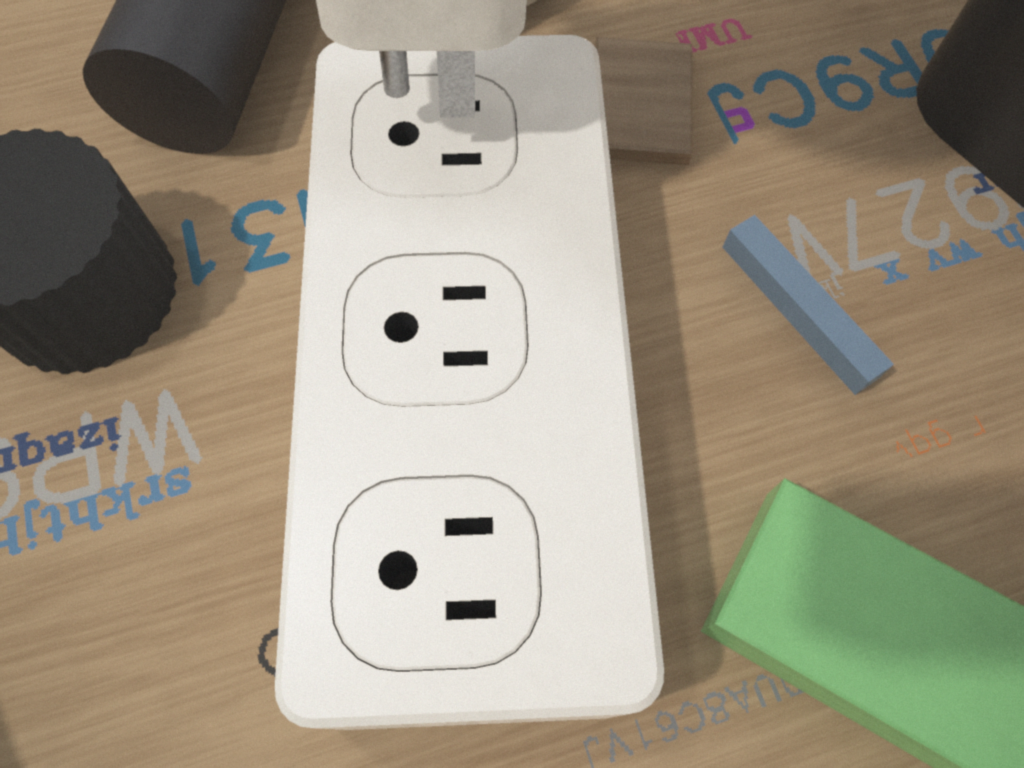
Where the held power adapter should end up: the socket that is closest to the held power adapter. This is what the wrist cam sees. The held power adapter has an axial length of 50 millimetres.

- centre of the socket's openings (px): (434, 133)
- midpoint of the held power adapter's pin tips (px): (429, 91)
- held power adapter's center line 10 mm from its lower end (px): (426, 45)
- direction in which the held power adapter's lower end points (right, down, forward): [-0.04, 0.48, 0.88]
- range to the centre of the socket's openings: 16.8 cm
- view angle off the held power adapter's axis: 47.8°
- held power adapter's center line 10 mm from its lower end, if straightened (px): (424, 49)
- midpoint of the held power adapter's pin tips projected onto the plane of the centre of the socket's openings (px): (432, 122)
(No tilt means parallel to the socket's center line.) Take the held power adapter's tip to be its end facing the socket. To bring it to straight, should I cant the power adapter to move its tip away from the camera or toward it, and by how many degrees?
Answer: Tip away from the camera, 5.1°
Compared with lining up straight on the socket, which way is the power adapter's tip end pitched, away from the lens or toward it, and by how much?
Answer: Toward the lens, 5.1°
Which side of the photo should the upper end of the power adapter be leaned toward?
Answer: The left.
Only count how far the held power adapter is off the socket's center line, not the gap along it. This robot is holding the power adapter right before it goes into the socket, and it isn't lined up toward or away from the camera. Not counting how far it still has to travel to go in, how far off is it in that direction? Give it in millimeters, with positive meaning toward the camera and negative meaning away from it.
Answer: -2.5 mm
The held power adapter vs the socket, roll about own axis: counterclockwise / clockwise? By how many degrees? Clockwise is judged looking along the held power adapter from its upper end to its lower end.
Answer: 0.0°
